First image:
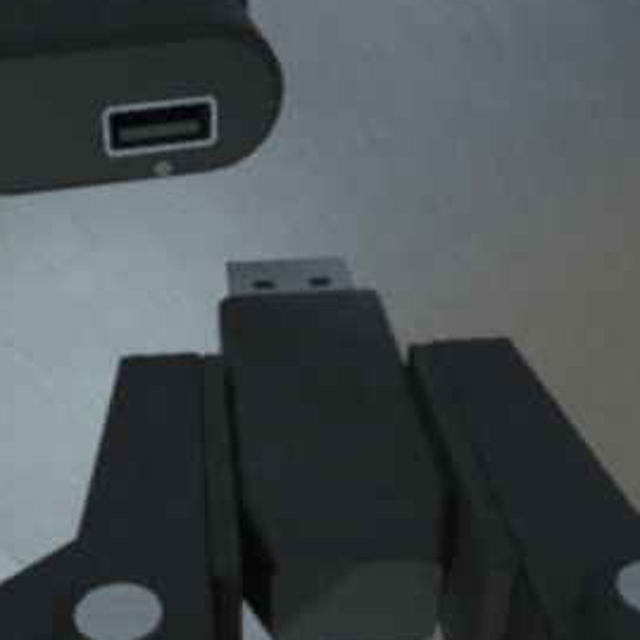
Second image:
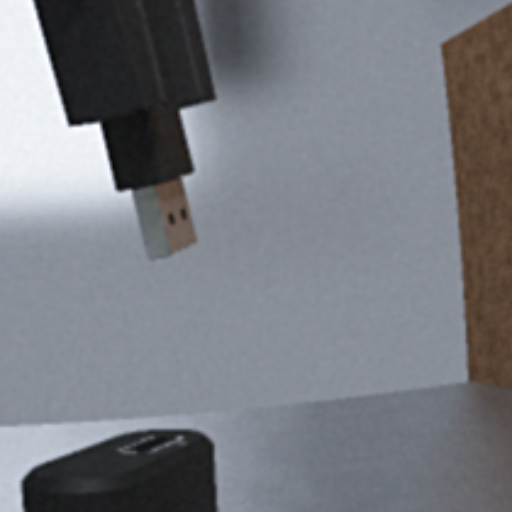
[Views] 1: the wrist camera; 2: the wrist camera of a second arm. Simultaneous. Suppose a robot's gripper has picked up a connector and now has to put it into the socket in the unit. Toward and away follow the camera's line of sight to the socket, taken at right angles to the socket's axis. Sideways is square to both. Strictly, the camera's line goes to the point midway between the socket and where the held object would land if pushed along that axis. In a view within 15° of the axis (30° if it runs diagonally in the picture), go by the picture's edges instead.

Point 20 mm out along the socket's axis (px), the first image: (195, 205)
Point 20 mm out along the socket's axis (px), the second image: (144, 324)

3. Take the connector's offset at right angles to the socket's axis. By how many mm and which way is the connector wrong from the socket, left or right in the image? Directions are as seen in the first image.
5 mm right

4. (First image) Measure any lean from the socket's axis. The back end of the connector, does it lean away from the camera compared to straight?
No

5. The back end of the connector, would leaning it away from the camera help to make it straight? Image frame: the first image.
Yes
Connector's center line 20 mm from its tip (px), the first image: (307, 381)
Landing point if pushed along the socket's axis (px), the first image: (215, 142)
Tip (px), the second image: (174, 251)
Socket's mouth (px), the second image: (151, 444)
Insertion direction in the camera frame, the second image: [0.06, 0.99, -0.12]
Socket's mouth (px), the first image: (160, 126)
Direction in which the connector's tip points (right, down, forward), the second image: [0.24, 0.97, 0.00]
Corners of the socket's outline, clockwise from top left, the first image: (107, 112), (211, 100), (212, 140), (110, 152)
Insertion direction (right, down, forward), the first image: [-0.19, -0.62, 0.76]

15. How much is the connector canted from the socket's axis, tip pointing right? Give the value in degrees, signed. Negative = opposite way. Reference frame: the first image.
7
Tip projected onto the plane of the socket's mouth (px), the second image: (184, 437)

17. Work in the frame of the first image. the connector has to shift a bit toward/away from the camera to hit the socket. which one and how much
toward, 5 mm

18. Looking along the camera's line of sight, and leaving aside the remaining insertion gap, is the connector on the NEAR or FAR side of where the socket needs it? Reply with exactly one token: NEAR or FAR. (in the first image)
FAR
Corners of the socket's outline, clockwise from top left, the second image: (120, 451), (155, 436), (181, 437), (148, 452)
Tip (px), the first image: (286, 278)

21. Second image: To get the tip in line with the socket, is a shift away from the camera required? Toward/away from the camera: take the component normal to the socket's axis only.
No

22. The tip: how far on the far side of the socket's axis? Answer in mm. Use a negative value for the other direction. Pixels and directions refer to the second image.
5
